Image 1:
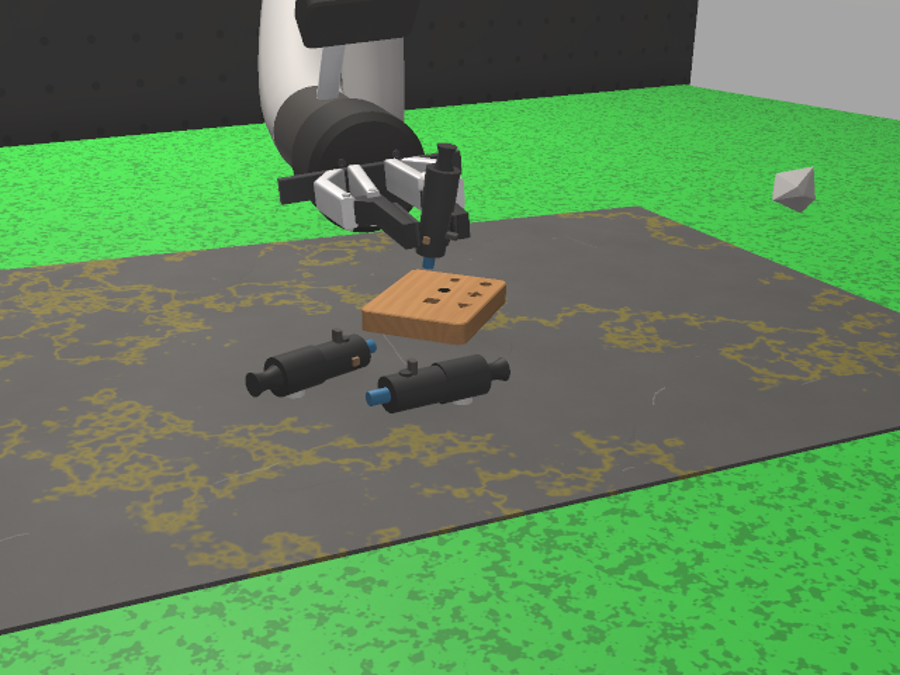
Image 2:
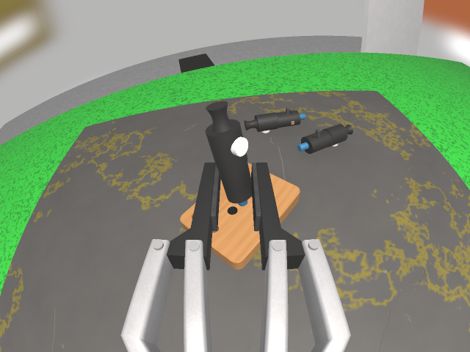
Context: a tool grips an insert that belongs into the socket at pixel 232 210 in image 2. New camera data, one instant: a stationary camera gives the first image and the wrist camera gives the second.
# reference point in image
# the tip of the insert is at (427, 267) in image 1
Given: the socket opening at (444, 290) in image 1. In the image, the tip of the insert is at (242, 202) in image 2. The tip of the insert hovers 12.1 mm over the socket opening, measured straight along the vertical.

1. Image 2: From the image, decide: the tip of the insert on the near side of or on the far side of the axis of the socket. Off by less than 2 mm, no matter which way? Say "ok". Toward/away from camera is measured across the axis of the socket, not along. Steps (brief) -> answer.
Image 2: tip at (242, 202), socket at (232, 210)
Image 1: tip at (427, 267), socket at (444, 290)
Let g be the gap along the axis, d the offset away from image 2's camera, and s the offset to the right in image 2
s ≈ 7.4 mm
In image 2 it looks 3.6 mm out along the axis: 0.61 g + 0.79 d - 0.03 s = 3.6
In image 1 it looks 11.7 mm out along the axis: 0.95 g - 0.28 d - 0.15 s = 11.7
Solving: g = 12.1 mm, d = -4.5 mm
Answer: Near side

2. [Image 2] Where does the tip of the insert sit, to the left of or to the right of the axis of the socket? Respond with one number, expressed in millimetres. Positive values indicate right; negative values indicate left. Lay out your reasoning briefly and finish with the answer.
Tip at (242, 202), socket at (232, 210)
Gap along the axis ≈ 12.1 mm
Pushed straight in, it lands at (244, 214)
Its miss has a component of 11.1 px right
Scale that way ≈ 1.49 px/mm
Offset = 11.1 / 1.49 = 7.4 mm
Answer: 7.4

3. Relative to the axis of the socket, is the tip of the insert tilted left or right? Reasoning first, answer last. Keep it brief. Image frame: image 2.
Tip at (242, 202)
50 mm back along its center line: (224, 132)
If it were straight, that would be at (234, 136)
The difference has a component of 9.8 px left
At about 2.07 px/mm, that's 9.8 / 2.07 = 4.7 mm
Its back end leans asin(4.7 / 50) = 5° that way, so its tip points right
Answer: Right

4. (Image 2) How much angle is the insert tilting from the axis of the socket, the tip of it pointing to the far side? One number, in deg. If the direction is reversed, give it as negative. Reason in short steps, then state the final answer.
If it were straight, the insert would be seen about 39° from end-on
It's seen about 45° from end-on
Its back end leans 45 - 39 = 6° to the far side, so its tip points to the near side
Answer: -6
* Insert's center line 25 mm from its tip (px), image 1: (435, 221)
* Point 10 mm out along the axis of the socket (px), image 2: (230, 201)
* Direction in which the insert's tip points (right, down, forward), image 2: [0.20, 0.76, 0.62]
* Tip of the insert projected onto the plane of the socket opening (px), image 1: (427, 289)

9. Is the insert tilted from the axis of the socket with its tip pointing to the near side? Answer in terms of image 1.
No

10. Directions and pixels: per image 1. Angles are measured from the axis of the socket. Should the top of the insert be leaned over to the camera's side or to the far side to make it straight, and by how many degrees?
To the far side, 3 degrees.
